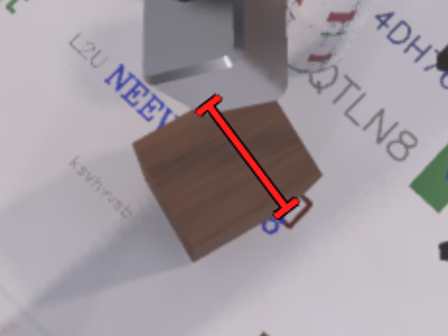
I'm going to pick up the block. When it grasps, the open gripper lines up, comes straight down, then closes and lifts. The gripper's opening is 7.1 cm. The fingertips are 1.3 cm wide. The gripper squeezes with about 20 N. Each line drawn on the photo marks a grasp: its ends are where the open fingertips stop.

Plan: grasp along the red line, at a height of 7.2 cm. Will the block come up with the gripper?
Yes
